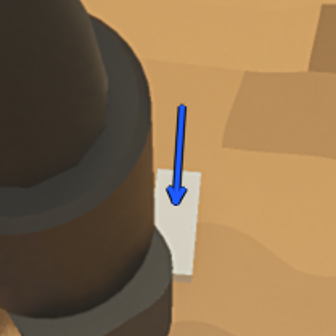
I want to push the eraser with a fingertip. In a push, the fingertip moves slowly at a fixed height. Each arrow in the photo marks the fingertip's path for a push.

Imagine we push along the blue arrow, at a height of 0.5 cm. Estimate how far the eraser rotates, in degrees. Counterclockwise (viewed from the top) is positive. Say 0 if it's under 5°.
0
